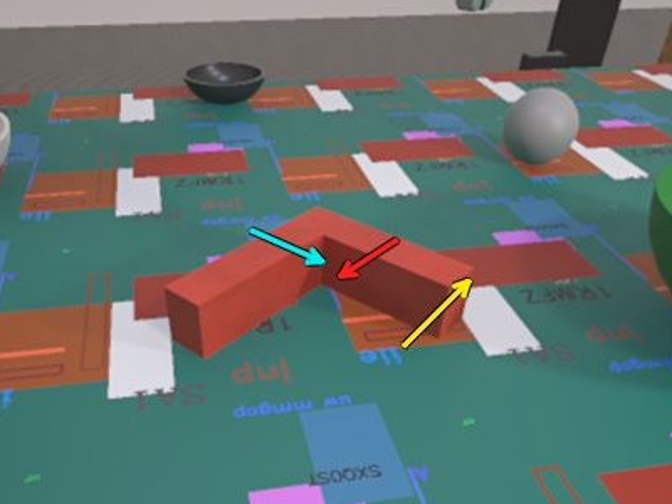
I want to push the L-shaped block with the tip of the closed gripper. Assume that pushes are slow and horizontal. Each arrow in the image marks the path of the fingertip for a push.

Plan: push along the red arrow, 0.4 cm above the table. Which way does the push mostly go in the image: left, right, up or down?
left

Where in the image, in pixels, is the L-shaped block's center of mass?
(316, 276)

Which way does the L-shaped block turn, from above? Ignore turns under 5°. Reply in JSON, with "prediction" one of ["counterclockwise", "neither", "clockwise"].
{"prediction": "neither"}
